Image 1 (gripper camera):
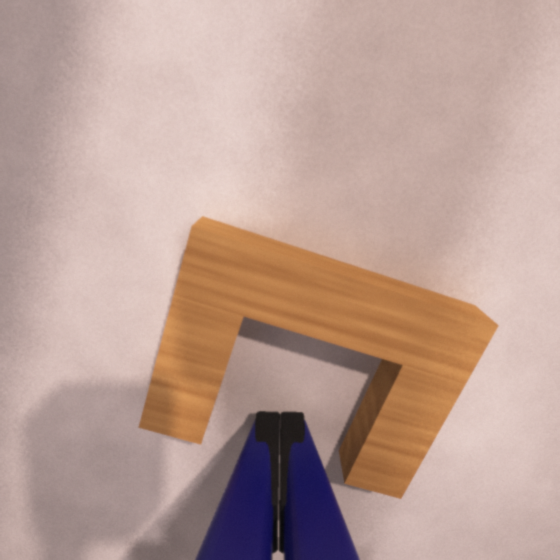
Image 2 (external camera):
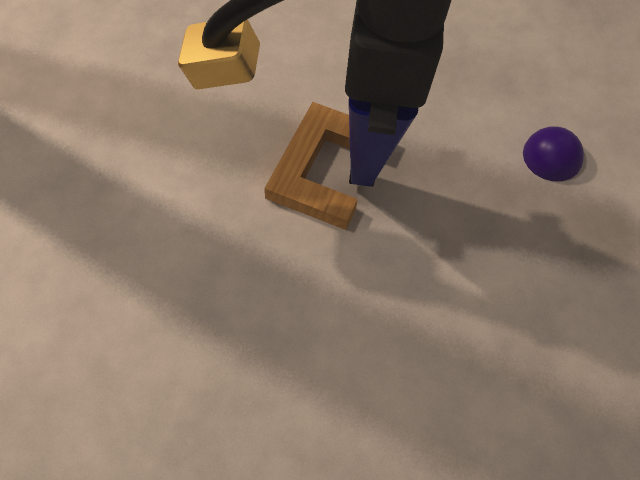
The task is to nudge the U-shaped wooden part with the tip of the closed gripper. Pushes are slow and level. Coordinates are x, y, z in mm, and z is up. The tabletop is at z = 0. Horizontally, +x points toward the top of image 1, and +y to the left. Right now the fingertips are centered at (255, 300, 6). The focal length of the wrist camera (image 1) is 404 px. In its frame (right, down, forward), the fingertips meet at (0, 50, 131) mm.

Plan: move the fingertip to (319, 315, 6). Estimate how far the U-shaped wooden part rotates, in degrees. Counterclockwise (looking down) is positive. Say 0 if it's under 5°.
-32

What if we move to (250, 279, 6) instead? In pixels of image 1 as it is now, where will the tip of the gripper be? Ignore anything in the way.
(343, 445)

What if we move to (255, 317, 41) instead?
(207, 528)
